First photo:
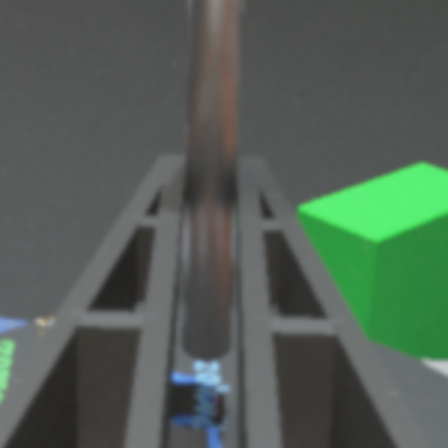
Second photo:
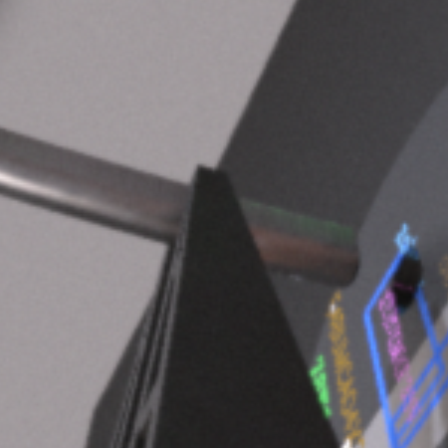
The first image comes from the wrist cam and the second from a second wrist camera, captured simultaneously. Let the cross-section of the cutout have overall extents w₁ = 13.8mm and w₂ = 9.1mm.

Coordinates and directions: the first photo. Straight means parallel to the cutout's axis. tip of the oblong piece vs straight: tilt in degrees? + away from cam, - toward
+3.8°

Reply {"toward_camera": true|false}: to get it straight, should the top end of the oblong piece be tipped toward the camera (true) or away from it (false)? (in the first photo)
{"toward_camera": false}

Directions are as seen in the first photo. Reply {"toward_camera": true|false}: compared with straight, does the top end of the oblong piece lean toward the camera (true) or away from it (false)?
{"toward_camera": true}

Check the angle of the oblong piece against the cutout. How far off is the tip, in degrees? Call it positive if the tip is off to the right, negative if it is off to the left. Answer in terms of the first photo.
+3.4°

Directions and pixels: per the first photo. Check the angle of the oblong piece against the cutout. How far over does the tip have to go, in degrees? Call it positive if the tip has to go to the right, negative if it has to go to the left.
-3.4°

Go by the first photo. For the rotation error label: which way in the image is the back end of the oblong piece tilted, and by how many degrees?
Left, 3.4°

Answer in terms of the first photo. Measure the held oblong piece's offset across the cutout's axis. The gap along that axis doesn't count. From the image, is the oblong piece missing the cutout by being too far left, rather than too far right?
No

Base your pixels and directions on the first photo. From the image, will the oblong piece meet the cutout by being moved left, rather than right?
Yes
